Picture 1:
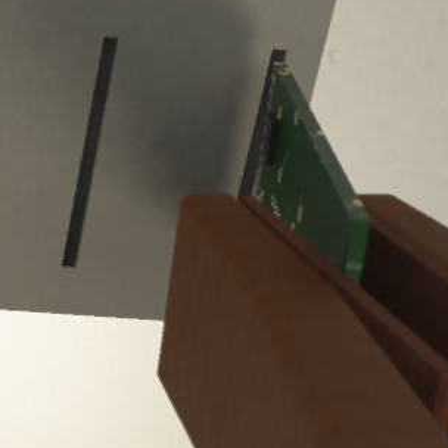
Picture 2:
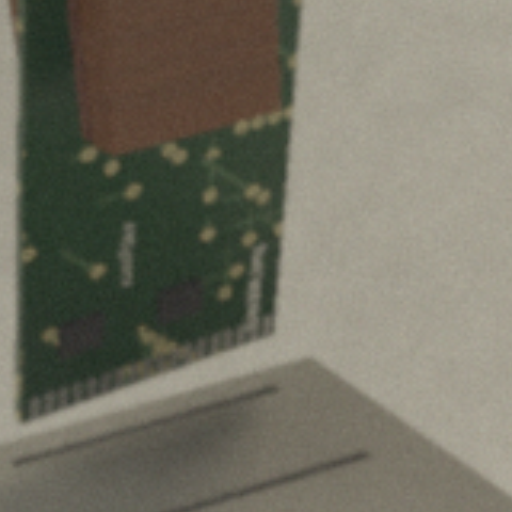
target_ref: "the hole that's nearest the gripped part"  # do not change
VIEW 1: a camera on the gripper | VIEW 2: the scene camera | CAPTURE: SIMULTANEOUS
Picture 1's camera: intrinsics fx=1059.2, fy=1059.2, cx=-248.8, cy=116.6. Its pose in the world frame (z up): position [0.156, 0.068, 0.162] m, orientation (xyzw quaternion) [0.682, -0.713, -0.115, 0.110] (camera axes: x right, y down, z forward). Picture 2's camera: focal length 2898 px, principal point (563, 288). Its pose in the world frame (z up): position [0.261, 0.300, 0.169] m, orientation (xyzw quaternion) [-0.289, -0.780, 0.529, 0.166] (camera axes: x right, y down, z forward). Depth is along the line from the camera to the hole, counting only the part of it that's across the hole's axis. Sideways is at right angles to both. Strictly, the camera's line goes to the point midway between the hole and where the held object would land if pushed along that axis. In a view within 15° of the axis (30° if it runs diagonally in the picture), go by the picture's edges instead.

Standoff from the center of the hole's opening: 8 mm
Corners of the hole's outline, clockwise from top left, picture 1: (273, 49), (287, 50), (232, 278), (219, 277)
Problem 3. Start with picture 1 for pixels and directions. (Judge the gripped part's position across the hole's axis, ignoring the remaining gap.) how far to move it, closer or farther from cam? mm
farther, 2 mm
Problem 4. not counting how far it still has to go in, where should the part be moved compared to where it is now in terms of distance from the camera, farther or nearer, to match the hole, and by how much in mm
farther, 2 mm
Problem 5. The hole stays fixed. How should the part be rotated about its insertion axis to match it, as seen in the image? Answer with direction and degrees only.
clockwise 4 degrees
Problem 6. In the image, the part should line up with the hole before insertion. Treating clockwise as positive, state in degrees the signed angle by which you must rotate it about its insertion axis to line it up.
+4°
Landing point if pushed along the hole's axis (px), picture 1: (238, 166)
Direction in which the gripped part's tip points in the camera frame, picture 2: [-0.13, 0.76, 0.64]
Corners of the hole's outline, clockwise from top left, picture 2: (9, 460), (273, 384), (280, 389), (15, 465)
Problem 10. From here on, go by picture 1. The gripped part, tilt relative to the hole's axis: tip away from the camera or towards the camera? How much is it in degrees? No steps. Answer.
Away, 18°
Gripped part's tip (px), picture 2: (147, 376)
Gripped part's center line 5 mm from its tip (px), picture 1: (264, 195)
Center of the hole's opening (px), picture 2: (147, 424)
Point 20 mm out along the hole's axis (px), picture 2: (132, 283)
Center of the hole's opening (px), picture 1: (252, 168)
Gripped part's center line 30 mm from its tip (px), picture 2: (156, 195)
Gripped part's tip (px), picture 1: (261, 184)
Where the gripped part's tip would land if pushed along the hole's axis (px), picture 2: (153, 430)
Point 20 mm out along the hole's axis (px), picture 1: (317, 220)
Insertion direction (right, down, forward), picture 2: [0.05, 0.92, 0.38]
